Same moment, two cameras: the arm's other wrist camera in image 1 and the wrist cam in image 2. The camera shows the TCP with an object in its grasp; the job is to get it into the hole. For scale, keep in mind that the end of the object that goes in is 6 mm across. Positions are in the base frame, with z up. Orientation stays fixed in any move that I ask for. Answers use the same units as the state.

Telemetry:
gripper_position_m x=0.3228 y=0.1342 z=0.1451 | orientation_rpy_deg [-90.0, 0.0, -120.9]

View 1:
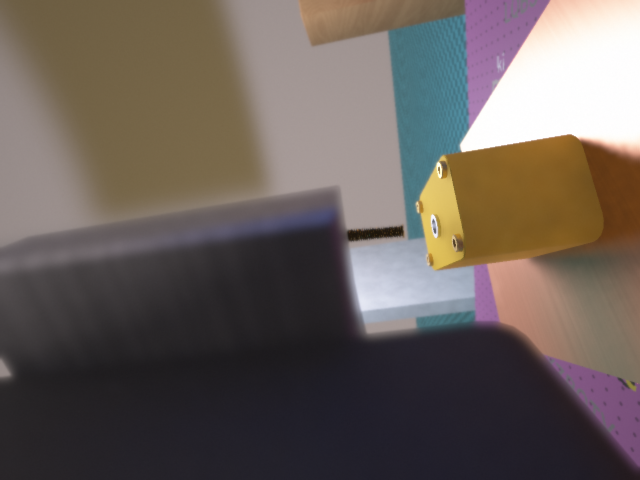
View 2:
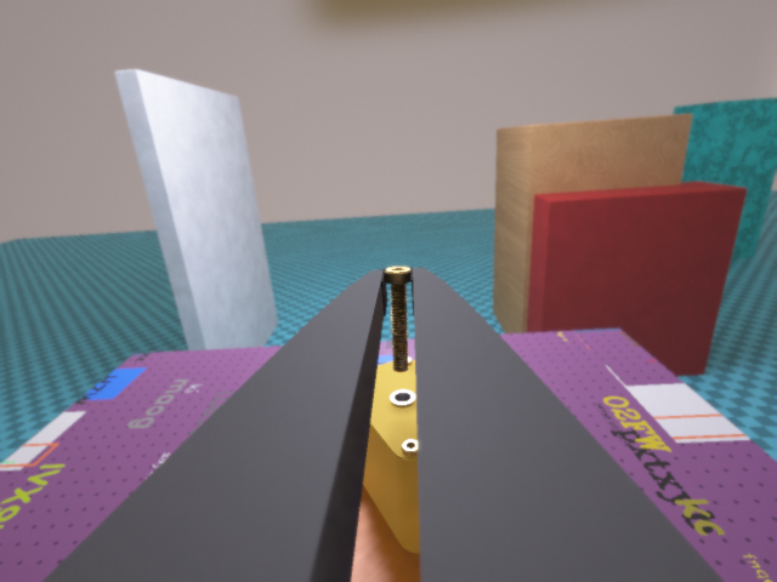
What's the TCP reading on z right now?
0.1451
